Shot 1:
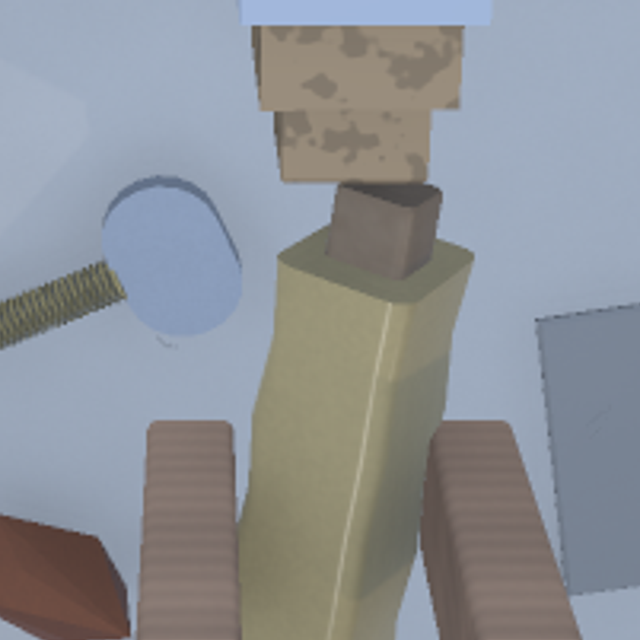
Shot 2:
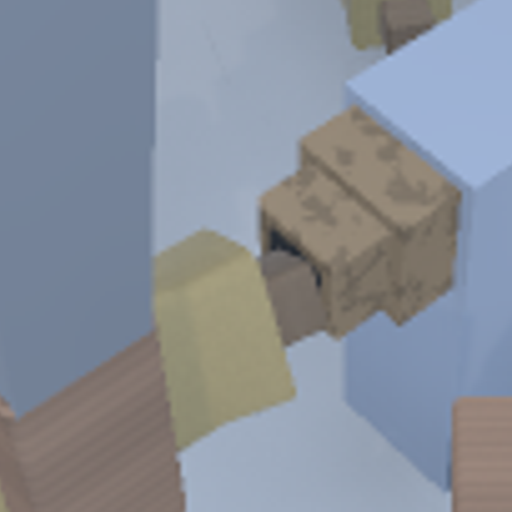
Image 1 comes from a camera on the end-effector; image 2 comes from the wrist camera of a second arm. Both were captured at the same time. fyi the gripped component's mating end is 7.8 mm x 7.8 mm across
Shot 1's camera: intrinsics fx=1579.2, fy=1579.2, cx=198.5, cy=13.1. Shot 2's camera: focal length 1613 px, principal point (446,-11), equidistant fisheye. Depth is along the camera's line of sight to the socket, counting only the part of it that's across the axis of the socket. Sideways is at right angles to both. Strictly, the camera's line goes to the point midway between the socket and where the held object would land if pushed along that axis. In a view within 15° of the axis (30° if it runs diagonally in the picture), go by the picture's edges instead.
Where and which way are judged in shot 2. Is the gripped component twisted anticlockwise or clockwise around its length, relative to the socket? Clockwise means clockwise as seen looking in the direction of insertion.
Anticlockwise

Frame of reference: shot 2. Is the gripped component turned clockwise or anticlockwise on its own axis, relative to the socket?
Anticlockwise

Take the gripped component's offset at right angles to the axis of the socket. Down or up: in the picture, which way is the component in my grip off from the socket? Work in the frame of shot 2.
down

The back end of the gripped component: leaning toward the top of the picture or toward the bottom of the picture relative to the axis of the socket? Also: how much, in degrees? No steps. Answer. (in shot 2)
9° up

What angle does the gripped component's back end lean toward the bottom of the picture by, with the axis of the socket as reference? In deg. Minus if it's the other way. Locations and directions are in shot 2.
-9

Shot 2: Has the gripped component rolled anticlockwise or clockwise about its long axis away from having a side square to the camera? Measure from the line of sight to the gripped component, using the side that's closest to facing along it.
Clockwise

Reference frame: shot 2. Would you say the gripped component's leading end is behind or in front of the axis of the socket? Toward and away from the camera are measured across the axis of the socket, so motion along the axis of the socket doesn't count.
In front

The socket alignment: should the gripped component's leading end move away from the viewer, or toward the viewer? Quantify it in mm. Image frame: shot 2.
4.1 mm away

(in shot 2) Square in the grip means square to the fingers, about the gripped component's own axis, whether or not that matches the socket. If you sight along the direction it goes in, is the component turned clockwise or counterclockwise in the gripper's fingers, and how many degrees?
Counterclockwise, 31 degrees

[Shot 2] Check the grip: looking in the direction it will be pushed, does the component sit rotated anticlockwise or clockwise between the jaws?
It sits rotated anticlockwise between the jaws.
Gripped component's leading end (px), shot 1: (390,186)
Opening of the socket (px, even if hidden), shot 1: (347,155)
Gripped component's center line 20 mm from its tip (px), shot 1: (354,388)
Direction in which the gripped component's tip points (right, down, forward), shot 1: [0.14, -0.96, -0.25]
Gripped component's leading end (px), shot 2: (303,287)
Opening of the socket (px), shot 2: (295,271)
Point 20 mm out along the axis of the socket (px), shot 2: (145,372)
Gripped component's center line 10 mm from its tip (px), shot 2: (219,326)
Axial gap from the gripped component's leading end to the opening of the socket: 2.0 mm
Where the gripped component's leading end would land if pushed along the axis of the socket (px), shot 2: (317,277)
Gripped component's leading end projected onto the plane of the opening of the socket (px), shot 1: (391,166)

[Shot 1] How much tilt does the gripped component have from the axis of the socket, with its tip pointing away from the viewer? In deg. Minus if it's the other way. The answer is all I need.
5

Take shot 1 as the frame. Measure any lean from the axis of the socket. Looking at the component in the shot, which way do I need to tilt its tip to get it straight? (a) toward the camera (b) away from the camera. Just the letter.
a
